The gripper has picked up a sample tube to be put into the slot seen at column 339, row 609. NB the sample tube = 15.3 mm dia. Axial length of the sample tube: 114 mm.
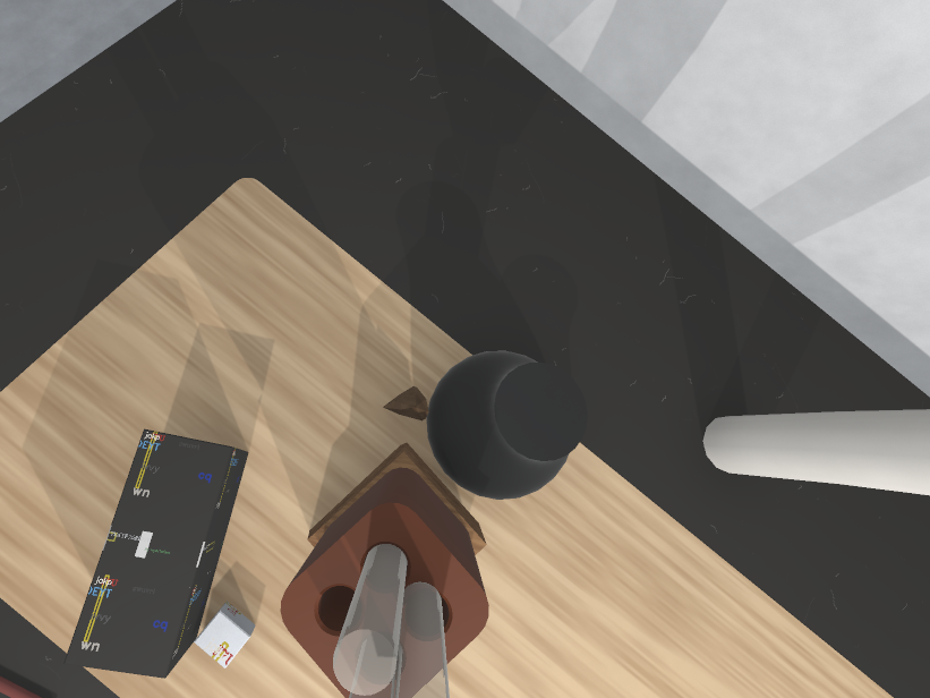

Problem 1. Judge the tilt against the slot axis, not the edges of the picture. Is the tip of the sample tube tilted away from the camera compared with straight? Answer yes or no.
no
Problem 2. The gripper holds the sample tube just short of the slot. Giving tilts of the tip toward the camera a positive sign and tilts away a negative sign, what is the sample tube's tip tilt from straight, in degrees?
+4°
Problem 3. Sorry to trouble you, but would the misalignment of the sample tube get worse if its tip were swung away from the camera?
No
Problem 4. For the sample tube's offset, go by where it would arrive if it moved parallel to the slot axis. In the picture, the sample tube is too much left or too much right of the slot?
Too much right
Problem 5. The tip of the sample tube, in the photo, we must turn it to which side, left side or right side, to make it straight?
right
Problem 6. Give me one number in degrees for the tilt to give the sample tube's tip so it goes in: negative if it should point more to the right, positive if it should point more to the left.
-2°
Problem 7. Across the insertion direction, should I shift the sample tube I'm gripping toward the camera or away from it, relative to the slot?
I should shift it away from the camera.
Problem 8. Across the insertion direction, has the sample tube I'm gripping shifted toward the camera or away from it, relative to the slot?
It has shifted toward the camera.
